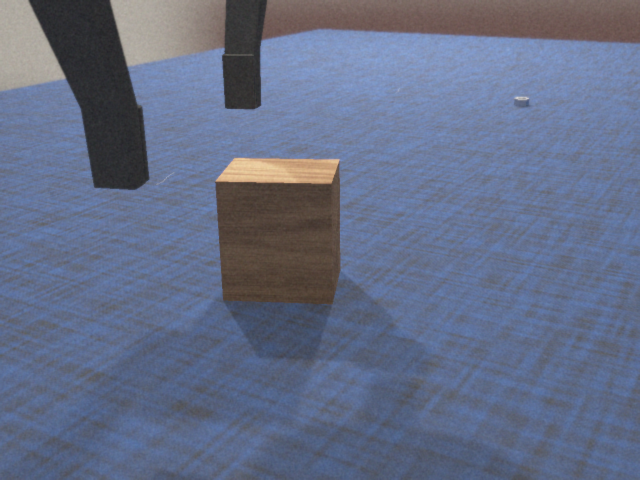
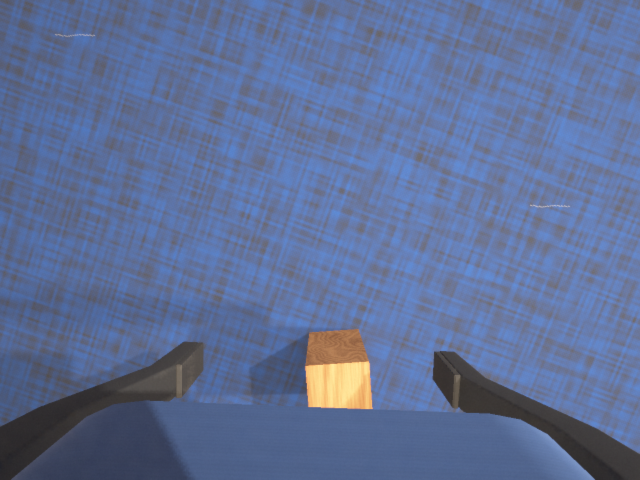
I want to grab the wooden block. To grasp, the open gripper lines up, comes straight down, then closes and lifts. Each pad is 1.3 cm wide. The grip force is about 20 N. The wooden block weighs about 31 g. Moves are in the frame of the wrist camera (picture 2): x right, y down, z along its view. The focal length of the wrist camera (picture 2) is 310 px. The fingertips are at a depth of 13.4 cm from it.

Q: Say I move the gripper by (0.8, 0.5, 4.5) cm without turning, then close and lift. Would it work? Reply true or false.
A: true

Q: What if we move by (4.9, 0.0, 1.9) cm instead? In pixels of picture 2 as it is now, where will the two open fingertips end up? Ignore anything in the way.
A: (318, 341) and (519, 349)

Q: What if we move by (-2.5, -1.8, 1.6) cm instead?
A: (164, 306) and (368, 313)

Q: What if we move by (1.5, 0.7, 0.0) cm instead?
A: (237, 372) and (466, 381)

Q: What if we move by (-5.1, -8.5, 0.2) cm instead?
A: (89, 161) and (314, 168)

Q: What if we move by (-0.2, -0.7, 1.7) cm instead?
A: (213, 329) and (416, 336)

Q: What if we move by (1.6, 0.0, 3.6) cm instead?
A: (257, 331) and (437, 338)

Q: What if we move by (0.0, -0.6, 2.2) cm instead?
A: (220, 327) and (417, 334)
